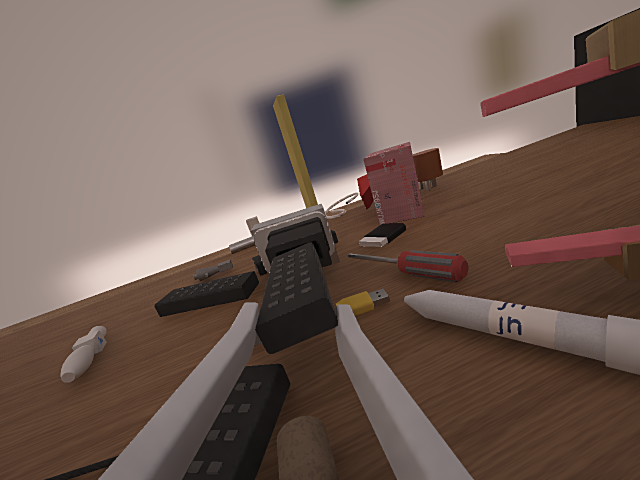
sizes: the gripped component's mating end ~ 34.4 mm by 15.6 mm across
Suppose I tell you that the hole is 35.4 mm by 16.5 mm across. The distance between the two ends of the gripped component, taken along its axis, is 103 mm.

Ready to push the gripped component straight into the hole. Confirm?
No. Swing the gripped component's rear end 3° to the far side, pivoting on its tip. Twist it 5° clockwise, as seen from its rear end. Shift the gripped component 2.7 mm right. Then push it straight in.
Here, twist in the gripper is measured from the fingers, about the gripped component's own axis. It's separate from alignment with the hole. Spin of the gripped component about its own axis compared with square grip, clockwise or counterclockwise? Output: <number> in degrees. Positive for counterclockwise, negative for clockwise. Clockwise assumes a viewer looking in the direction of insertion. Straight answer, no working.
26
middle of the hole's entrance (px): (299, 257)
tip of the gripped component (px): (295, 258)
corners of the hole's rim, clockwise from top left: (274, 254), (316, 241), (322, 259), (281, 272)
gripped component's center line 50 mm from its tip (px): (296, 281)
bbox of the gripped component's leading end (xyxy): [271, 241, 319, 275]
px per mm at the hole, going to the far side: 1.2
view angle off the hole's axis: 20°
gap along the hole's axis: 3.8 mm
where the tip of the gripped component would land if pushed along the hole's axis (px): (295, 257)
